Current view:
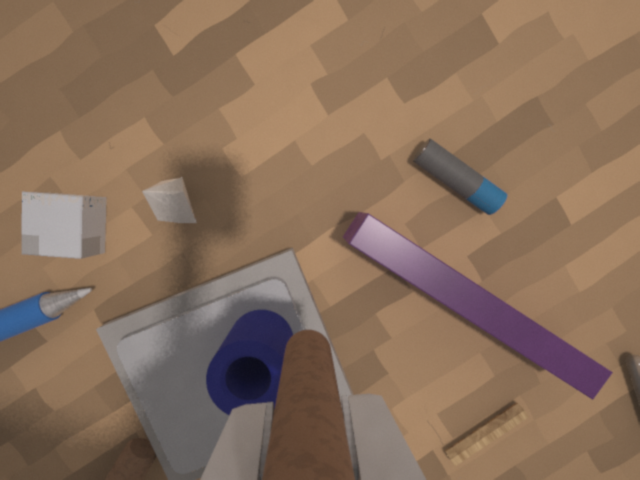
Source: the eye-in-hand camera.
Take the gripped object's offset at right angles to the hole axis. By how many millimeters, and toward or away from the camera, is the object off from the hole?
17.2 mm toward the camera.
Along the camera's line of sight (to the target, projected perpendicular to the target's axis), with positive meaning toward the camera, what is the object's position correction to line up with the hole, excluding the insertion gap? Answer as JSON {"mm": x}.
{"mm": -17.2}
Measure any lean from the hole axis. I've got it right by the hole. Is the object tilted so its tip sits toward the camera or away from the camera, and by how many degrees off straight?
Tip away from the camera, 3°
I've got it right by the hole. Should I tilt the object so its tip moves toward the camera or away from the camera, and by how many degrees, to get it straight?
Tip toward the camera, 3°
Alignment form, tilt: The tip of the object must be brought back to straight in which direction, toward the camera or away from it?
The tip must be brought back 3° toward the camera.
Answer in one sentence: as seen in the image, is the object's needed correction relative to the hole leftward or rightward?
Its needed correction is leftward.
